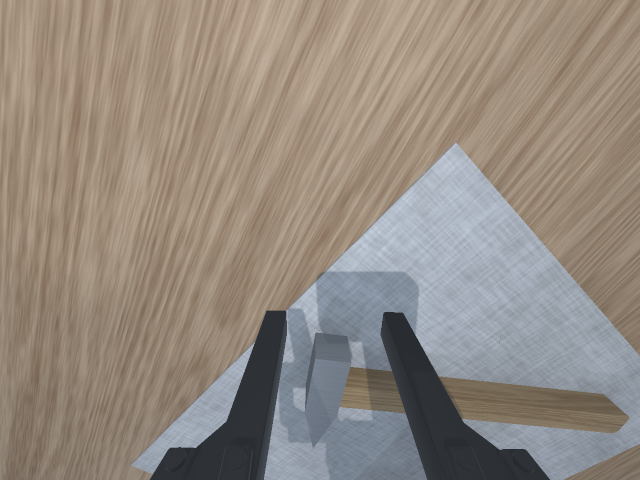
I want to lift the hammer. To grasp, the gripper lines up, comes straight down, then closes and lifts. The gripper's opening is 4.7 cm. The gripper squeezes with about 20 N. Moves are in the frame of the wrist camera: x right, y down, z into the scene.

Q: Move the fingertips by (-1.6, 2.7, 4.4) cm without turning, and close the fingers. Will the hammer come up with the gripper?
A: No.

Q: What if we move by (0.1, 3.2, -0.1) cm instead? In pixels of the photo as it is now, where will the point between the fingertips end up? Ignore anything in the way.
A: (335, 388)

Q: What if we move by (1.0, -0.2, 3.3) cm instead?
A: (346, 303)

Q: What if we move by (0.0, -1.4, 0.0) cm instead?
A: (334, 295)

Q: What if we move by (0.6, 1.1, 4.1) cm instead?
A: (340, 318)

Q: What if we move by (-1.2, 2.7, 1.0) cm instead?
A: (311, 366)

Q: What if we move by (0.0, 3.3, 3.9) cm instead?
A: (330, 354)
